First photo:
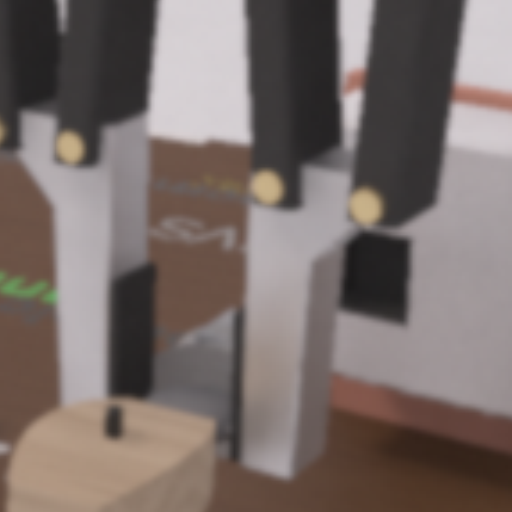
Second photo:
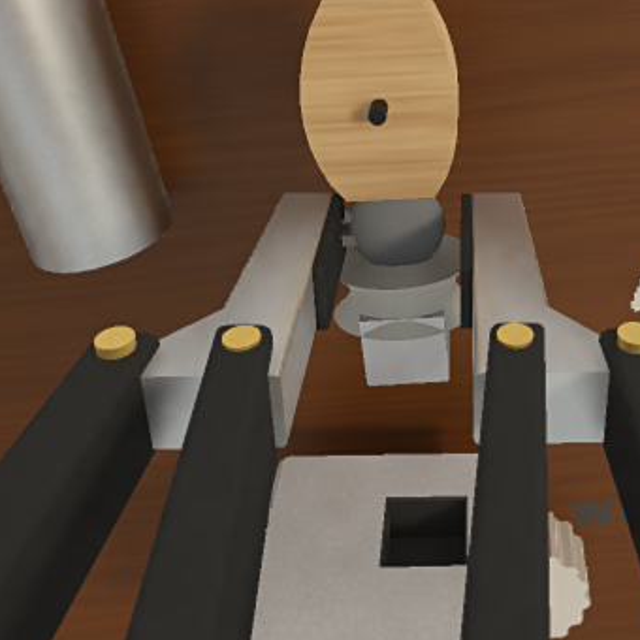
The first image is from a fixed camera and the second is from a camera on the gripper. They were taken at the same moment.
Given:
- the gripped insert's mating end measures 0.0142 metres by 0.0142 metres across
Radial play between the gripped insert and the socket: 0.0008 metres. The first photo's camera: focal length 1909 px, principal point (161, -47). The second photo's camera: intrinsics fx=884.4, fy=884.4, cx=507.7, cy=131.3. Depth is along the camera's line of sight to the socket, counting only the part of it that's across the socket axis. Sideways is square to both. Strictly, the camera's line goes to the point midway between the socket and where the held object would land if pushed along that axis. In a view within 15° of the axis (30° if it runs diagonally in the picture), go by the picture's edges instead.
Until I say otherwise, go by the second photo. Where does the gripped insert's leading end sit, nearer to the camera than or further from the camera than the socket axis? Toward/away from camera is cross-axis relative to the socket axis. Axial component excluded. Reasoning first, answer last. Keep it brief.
The second photo: tip at (410, 358), socket at (425, 530)
The first photo: tip at (271, 357), socket at (368, 273)
Let g be the gap along the axis, d the offset away from the second photo's camera, and s the offset to the right in the second photo
s ≈ -2.0 mm
In the second photo it looks 28.6 mm out along the axis: 0.66 g + 0.75 d + 0.01 s = 28.6
In the first photo it looks 3.1 mm across the axis (down is positive): 0.81 d - 0.59 s = 3.1
Solving: g = 40.7 mm, d = 2.4 mm
Answer: Further
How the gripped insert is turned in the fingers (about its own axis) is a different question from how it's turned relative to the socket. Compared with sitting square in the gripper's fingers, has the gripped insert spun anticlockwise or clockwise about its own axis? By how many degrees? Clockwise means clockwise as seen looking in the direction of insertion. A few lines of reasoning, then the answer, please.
Across its tip, its midline runs from (373, 360) to (447, 355)
Square in the fingers, that would run from (373, 360) to (447, 356)
So it's rolled about 0°
Answer: 0 degrees
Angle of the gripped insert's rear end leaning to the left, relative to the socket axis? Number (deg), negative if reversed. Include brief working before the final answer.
Tip at (410, 358)
50 mm back along its center line: (383, 106)
If it were straight, that would be at (403, 103)
The difference has a component of 19.9 px to the left
At about 6.4 px/mm, that's 19.9 / 6.4 = 3.1 mm
Its rear end leans asin(3.1 / 50) = 4° that way, so its tip points to the right
Answer: 4
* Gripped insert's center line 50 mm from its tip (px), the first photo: (121, 468)
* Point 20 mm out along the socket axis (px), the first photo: (317, 305)
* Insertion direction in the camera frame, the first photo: [0.53, -0.13, 0.84]
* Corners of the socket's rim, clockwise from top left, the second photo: (388, 499), (465, 497), (465, 563), (381, 565)
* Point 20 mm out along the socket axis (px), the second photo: (423, 453)
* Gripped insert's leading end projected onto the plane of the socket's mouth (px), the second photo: (415, 521)
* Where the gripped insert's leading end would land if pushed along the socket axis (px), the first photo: (378, 287)
